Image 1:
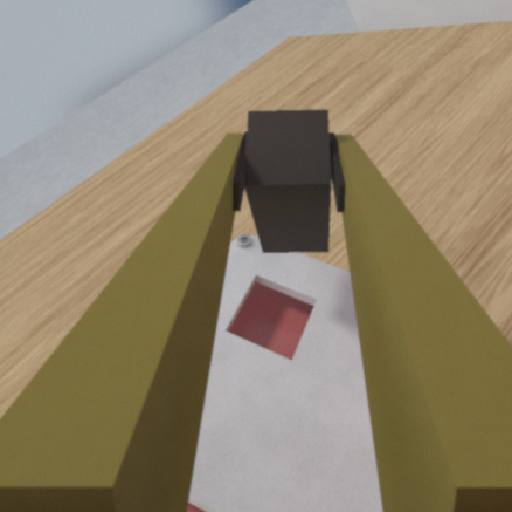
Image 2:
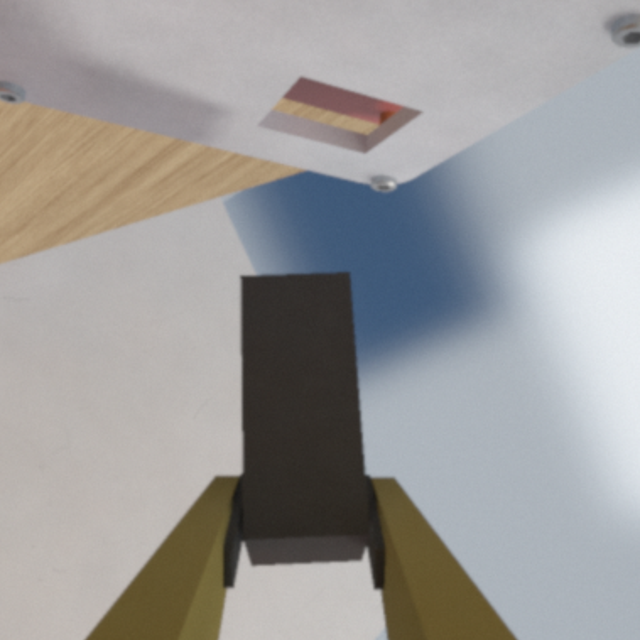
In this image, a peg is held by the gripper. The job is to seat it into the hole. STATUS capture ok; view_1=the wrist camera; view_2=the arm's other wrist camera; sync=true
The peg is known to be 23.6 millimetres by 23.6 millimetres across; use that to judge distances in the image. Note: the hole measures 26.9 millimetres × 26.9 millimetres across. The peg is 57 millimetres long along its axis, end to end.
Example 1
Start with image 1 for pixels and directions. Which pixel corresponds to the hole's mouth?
(272, 314)
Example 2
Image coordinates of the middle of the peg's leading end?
(295, 220)
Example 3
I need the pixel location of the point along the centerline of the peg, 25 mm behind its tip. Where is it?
(292, 193)
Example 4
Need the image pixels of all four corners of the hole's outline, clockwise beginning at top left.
(255, 274), (316, 299), (291, 360), (225, 330)
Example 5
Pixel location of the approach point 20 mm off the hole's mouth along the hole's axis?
(276, 282)
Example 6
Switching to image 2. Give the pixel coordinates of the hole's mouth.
(336, 119)
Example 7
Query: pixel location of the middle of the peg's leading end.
(295, 302)
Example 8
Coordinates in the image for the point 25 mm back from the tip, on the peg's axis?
(300, 402)
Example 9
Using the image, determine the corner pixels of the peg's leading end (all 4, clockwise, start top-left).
(240, 275), (350, 271), (344, 326), (247, 329)
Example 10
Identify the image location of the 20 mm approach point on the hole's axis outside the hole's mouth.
(328, 212)
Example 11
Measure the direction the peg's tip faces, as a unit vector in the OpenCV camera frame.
[-0.05, -0.92, 0.39]
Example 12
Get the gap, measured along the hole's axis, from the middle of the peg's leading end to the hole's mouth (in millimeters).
36.9 mm
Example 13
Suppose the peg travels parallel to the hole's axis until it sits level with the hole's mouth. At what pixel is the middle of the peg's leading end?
(310, 143)
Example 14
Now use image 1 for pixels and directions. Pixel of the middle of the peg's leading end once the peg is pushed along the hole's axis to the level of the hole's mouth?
(287, 282)
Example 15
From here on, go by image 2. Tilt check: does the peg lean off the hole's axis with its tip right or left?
left
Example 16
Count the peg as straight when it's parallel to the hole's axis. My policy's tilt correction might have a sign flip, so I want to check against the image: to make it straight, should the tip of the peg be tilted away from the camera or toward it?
The tip should be tilted toward the camera.
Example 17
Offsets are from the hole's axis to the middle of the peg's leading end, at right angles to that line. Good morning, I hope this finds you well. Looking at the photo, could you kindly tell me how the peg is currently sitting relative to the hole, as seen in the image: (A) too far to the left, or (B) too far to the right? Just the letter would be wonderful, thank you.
A
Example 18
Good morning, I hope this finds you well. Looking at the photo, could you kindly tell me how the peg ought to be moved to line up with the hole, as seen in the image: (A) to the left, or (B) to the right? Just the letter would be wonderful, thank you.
B
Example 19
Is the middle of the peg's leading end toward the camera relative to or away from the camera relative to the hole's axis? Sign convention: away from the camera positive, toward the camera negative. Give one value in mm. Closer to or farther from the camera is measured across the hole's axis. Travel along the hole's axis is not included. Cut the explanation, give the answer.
14.8
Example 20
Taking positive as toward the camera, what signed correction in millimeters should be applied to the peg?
+14.8 mm
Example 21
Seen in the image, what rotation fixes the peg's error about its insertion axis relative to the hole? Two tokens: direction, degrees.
clockwise 22
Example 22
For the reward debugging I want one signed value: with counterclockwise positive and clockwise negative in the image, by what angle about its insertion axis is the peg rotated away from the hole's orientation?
22°
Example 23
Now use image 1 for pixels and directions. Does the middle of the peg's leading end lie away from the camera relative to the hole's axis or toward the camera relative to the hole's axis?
away
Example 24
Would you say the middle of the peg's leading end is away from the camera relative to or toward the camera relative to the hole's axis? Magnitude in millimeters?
away, 15.1 mm
